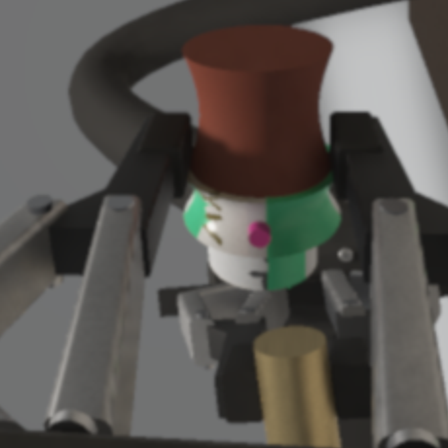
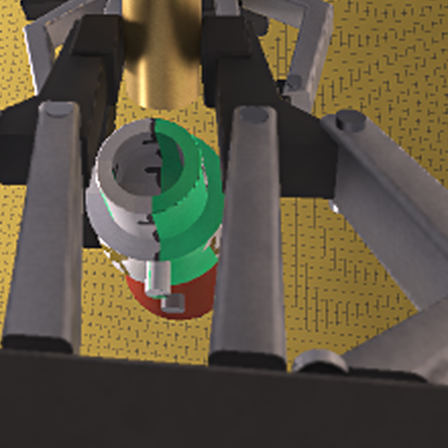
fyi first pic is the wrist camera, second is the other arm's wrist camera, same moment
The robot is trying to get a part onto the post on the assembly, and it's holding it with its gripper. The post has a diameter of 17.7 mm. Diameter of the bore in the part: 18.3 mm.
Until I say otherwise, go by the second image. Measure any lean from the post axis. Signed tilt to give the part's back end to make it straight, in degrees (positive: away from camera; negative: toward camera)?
-18.4°
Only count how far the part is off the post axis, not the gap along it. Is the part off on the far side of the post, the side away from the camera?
No
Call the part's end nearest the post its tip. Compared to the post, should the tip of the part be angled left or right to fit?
Right.
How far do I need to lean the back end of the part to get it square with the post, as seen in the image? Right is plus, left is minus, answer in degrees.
-8.4°
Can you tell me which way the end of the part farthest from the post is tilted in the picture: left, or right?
Right
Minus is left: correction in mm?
4 mm
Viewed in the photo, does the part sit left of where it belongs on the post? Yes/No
Yes
